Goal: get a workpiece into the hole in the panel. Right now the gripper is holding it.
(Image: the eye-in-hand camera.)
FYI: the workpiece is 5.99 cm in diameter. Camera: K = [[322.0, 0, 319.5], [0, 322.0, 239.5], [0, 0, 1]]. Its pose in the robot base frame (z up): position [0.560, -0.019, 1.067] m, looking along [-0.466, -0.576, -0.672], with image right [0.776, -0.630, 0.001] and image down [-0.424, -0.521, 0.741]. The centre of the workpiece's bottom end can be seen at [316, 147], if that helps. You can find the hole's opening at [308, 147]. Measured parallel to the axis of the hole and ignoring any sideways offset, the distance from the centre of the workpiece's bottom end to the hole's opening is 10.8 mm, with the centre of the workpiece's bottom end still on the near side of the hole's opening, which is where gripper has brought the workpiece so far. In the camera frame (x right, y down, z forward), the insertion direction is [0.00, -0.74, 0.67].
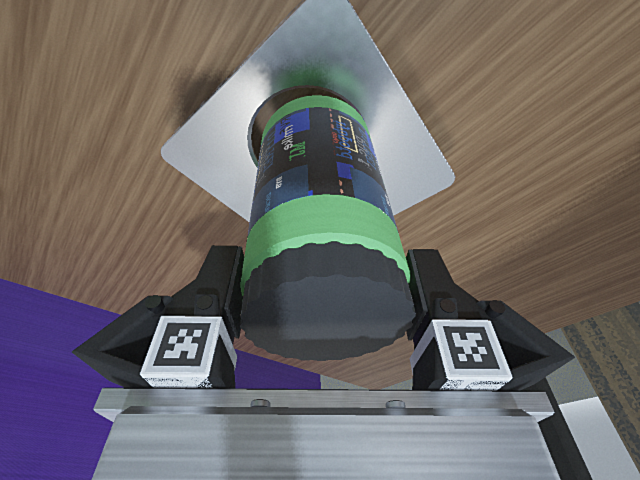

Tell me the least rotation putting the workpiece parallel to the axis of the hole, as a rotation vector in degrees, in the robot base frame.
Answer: [-1, -2, 0]
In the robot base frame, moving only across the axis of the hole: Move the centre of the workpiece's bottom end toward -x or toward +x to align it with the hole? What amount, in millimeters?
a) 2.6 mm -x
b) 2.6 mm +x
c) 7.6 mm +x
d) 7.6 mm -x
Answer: d
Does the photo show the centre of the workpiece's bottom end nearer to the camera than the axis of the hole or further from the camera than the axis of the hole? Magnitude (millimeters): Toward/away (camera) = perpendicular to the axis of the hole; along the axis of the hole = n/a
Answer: nearer, 6.3 mm
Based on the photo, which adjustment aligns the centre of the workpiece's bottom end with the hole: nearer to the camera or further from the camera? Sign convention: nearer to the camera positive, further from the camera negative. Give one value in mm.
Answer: -6.3
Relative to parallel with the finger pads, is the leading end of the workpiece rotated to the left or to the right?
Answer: left
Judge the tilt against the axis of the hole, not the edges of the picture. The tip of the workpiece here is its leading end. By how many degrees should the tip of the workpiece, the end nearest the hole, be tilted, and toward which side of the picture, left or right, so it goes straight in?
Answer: 2° to the right
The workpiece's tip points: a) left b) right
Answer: a
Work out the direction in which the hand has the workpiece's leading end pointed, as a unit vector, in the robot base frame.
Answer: [-0.04, 0.02, -1.00]
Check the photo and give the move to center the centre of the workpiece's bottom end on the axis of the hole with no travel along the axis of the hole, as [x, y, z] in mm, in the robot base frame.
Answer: [-7.6, -1.7, 0.0]
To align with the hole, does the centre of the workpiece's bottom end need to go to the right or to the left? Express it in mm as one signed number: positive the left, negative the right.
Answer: 4.6
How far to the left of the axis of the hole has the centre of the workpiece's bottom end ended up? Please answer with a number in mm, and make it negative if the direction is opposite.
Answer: -4.6
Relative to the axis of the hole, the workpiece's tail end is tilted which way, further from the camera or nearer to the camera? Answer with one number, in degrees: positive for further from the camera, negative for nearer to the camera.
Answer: -1
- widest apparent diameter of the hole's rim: 115 px
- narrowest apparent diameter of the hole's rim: 101 px
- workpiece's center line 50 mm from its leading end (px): [320, 207]
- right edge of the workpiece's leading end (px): [365, 148]
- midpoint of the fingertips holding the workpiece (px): [324, 265]
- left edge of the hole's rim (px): [251, 144]
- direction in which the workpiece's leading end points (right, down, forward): [-0.04, -0.74, 0.68]
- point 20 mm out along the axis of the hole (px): [307, 166]
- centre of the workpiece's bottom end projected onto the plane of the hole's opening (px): [316, 137]
